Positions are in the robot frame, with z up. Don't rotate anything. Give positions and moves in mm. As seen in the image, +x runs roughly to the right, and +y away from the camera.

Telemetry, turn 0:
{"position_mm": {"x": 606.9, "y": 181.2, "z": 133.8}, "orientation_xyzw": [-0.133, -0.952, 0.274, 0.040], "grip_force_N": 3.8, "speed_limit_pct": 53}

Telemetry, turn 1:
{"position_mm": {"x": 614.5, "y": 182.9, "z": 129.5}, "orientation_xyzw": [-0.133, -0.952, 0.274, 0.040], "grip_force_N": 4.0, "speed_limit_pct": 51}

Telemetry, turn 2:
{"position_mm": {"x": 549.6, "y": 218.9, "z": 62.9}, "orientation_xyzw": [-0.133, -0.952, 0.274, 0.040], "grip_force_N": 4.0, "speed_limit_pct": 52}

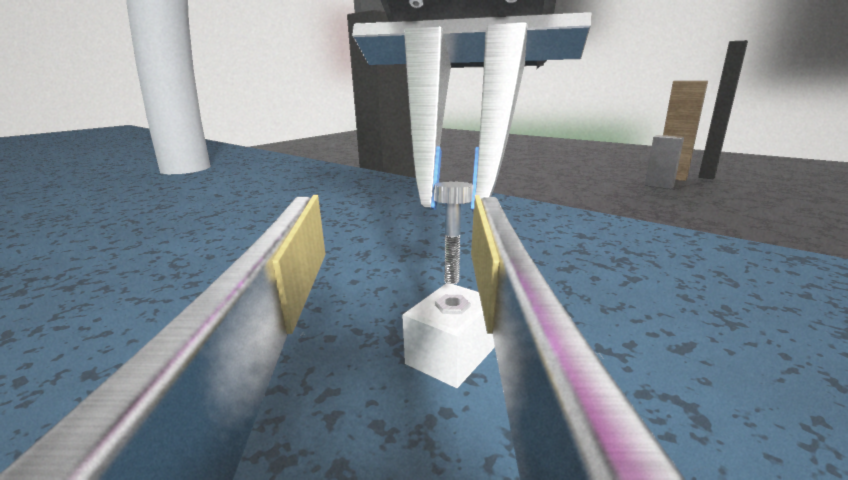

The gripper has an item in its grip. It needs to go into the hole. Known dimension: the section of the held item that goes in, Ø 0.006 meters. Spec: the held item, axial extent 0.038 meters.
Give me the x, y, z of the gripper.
{"x": 549.6, "y": 218.9, "z": 62.9}
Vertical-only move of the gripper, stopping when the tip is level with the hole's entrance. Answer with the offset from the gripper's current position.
{"x": 0.0, "y": 0.0, "z": -7.6}
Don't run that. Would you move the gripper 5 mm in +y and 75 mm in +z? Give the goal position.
{"x": 549.6, "y": 223.9, "z": 137.9}
